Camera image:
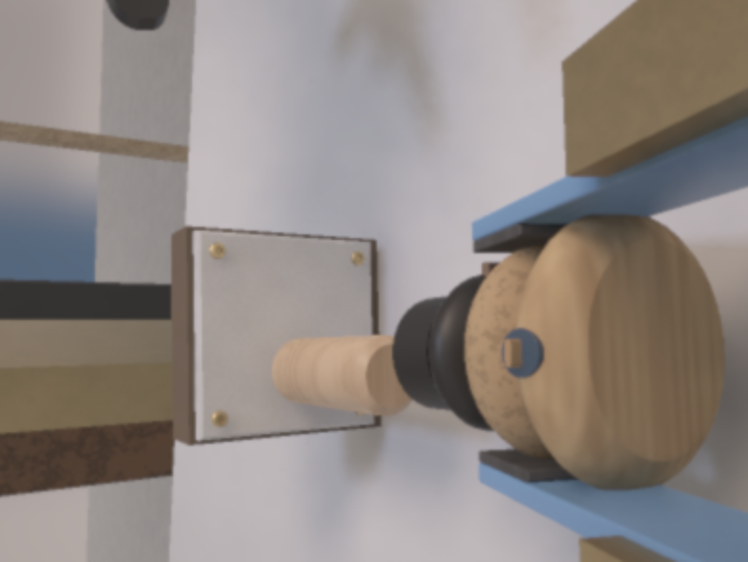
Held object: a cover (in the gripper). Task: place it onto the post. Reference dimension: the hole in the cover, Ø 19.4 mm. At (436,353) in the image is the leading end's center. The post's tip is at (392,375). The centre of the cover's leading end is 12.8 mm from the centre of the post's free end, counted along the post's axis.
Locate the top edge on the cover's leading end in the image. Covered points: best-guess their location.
(437,298)
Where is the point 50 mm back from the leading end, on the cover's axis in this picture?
(655,348)
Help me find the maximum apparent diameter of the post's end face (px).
64 px
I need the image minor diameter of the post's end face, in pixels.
52 px
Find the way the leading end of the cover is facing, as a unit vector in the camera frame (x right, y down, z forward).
[-0.51, 0.06, 0.86]
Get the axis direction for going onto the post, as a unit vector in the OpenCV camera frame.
[-0.50, 0.05, 0.86]
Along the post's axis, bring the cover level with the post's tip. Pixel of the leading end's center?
(401,352)
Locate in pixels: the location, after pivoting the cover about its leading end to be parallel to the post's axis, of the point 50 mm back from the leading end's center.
(654,354)
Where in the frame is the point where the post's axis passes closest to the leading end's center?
(427,377)
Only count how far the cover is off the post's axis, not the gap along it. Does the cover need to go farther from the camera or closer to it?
Closer to the camera, by 2 mm.
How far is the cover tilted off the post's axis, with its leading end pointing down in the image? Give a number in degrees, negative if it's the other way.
1
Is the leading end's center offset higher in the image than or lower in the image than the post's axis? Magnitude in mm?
higher, 5 mm
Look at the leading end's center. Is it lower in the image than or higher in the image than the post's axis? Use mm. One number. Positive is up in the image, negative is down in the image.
5
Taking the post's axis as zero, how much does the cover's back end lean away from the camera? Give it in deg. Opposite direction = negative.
0
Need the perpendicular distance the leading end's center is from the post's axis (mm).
6 mm
